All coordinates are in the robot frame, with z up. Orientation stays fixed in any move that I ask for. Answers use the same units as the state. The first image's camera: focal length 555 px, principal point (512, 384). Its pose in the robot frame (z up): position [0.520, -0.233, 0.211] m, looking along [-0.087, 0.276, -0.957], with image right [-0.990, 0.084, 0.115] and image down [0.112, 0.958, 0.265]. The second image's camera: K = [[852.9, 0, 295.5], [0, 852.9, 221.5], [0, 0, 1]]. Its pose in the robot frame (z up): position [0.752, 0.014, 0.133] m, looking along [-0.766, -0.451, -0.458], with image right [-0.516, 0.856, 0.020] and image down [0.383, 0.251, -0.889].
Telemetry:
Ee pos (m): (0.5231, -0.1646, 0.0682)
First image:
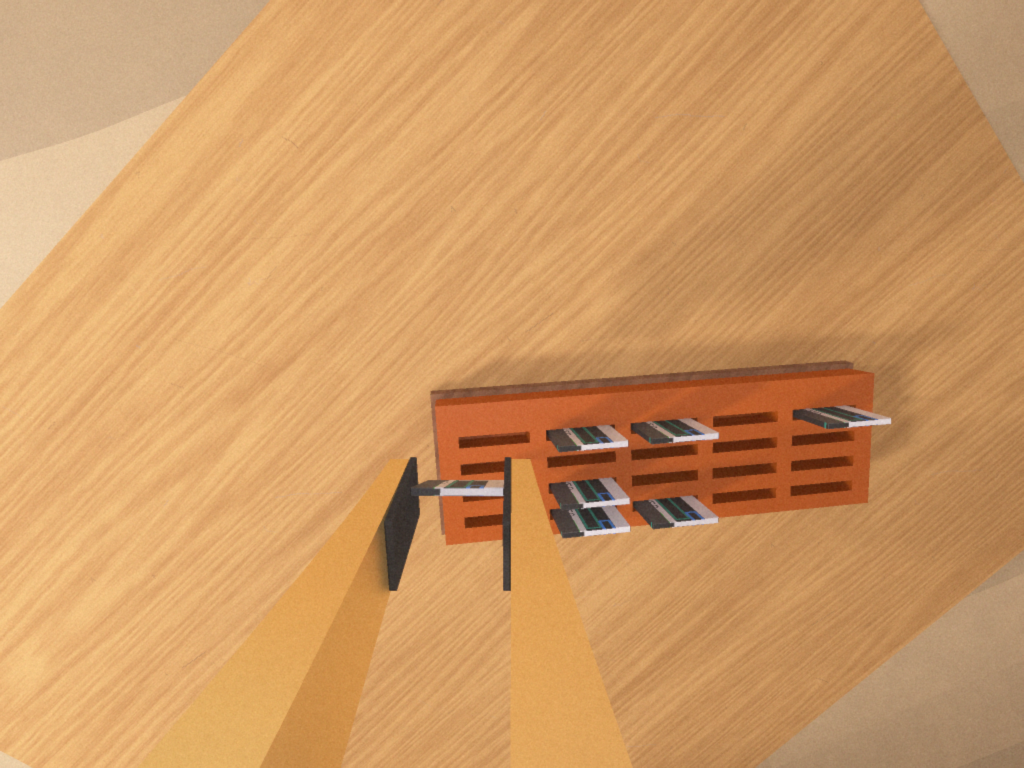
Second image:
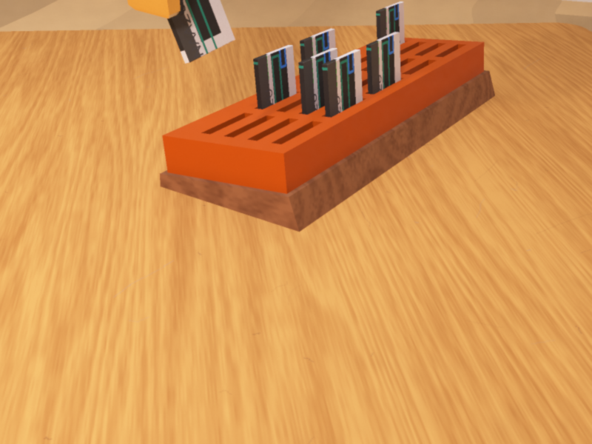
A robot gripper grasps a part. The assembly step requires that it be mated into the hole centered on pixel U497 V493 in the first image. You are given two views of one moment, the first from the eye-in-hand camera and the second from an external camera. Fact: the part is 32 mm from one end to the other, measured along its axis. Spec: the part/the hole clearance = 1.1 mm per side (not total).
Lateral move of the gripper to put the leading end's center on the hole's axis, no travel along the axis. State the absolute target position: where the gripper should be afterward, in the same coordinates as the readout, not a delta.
(0.5125, -0.1490, 0.0699)
